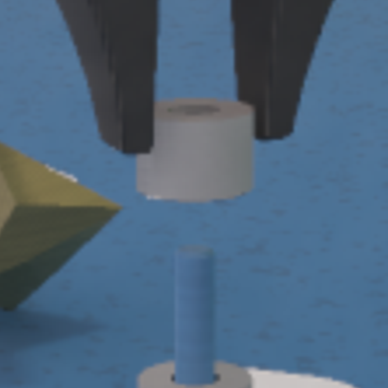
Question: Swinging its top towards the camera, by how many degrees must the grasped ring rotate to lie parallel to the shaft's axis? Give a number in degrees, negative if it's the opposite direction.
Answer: 0.0
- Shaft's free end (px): x=194, y=248
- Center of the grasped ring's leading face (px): x=194, y=188
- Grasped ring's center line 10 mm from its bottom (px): x=194, y=121
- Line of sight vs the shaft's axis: 74.6 degrees
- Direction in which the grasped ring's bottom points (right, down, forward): [0.02, 0.96, 0.27]
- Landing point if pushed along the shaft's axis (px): x=194, y=249
